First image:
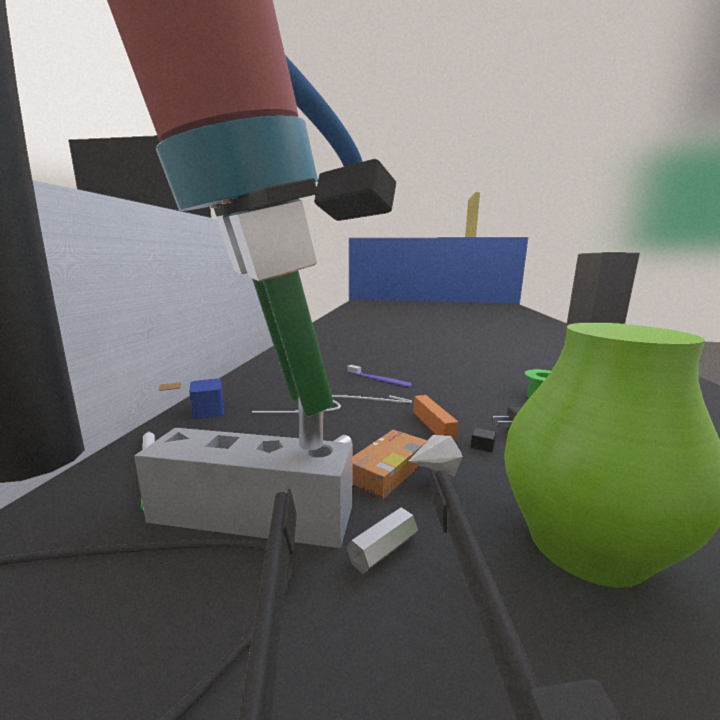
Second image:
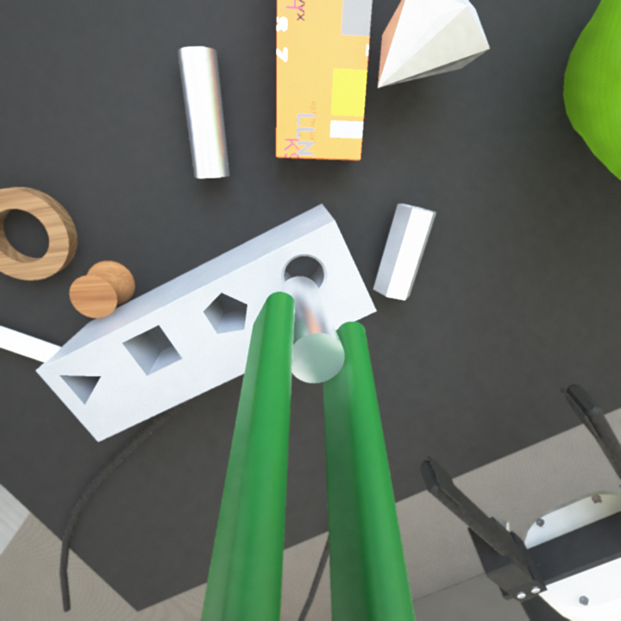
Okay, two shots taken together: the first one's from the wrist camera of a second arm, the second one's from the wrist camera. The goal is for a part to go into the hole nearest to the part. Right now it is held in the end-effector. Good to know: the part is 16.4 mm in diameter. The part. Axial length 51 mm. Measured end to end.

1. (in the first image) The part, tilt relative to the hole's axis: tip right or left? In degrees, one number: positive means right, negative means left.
-1

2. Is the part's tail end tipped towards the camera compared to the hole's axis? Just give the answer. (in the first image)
Yes

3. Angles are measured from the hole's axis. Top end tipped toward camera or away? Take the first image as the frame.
toward

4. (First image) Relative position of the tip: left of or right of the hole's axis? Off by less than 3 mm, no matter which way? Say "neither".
Left

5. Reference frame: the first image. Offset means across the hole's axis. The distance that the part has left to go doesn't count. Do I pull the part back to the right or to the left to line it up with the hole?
right

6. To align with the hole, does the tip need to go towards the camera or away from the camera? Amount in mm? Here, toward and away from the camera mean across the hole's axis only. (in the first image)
2.6 mm away

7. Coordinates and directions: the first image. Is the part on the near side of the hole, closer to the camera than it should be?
Yes
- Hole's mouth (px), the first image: x=319, y=450
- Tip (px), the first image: x=311, y=443
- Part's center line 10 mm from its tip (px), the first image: x=311, y=430
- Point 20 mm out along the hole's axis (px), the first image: x=318, y=424
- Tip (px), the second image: x=299, y=295
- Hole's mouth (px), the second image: x=304, y=276
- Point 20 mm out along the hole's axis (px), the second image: x=307, y=292
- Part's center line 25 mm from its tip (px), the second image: x=306, y=321
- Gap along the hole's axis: 7.0 mm
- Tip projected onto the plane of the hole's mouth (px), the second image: x=298, y=290
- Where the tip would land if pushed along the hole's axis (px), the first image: x=311, y=452

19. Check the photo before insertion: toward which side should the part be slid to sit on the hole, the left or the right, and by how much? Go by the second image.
The right, 3.3 mm

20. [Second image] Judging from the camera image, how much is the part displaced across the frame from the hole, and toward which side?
3.3 mm toward the left
